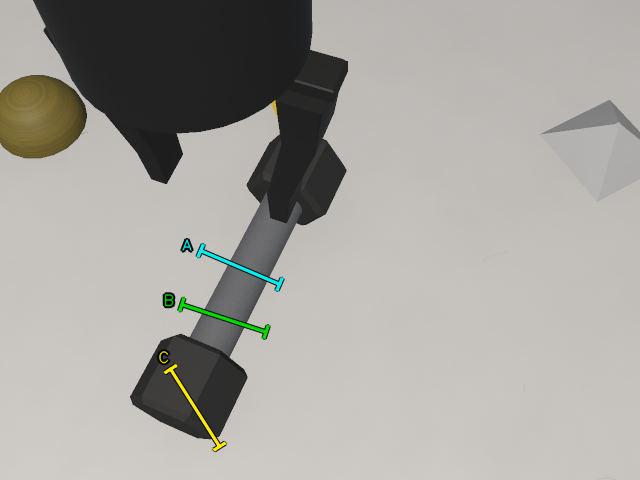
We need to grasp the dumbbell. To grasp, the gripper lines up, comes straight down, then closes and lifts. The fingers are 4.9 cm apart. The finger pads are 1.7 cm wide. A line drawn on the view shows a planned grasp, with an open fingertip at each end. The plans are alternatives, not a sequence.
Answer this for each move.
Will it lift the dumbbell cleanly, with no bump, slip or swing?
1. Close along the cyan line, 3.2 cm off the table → No
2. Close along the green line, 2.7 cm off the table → No
